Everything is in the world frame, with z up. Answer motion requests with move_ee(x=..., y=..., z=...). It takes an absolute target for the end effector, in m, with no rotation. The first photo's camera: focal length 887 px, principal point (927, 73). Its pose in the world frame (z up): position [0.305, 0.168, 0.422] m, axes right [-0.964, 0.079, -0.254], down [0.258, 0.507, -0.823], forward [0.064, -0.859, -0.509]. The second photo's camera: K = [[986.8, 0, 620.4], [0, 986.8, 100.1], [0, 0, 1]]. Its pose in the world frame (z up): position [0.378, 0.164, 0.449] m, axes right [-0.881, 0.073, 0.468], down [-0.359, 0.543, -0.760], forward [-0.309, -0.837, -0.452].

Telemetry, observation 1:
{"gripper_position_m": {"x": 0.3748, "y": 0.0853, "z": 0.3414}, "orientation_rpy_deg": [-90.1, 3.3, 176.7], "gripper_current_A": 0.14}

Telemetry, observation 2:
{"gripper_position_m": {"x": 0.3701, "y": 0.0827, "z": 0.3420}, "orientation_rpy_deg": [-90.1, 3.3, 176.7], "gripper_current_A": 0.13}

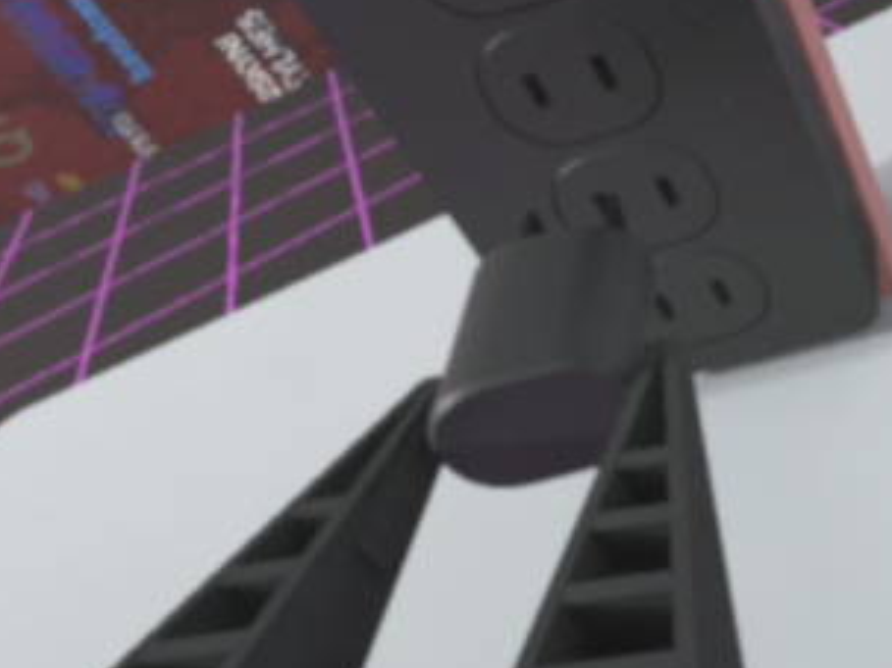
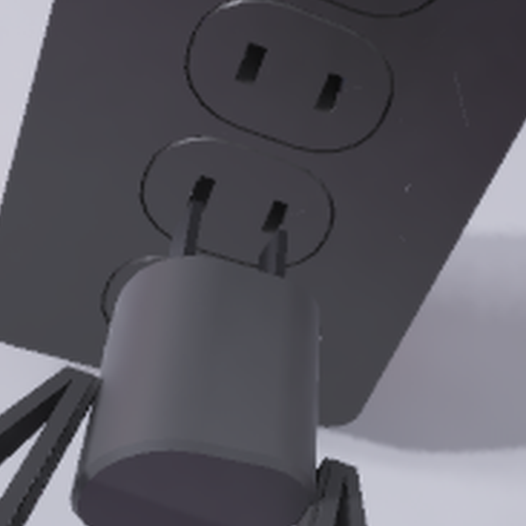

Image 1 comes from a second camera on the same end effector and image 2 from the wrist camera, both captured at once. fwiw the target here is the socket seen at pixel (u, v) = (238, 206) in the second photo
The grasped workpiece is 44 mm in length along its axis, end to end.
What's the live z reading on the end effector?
0.3420 m

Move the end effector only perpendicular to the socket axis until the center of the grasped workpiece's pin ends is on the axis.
move_ee(x=0.3703, y=0.0827, z=0.3282)
